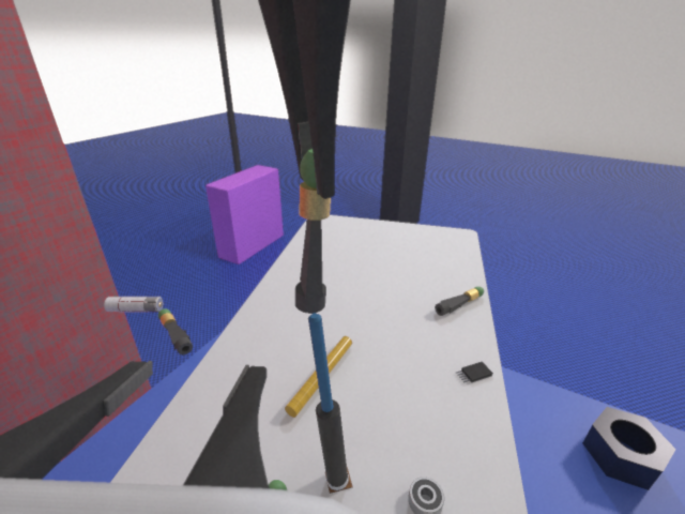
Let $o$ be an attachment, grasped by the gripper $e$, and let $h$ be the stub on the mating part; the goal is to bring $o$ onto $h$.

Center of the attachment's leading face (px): x=310, y=304
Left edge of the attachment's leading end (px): x=294, y=305
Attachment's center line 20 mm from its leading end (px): x=312, y=262
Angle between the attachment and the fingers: 9°
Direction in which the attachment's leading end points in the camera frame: [-0.08, 0.88, 0.48]
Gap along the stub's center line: 8.6 mm
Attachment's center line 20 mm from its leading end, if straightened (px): x=304, y=263
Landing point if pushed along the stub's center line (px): x=312, y=320

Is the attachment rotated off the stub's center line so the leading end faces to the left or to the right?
Left

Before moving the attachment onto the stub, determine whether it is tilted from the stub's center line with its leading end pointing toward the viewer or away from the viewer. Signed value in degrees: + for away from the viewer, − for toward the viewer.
-1

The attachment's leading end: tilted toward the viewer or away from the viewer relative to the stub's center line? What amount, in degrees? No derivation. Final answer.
Toward, 1°

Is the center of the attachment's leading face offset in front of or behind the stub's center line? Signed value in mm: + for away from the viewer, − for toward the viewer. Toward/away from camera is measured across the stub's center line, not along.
-3.0
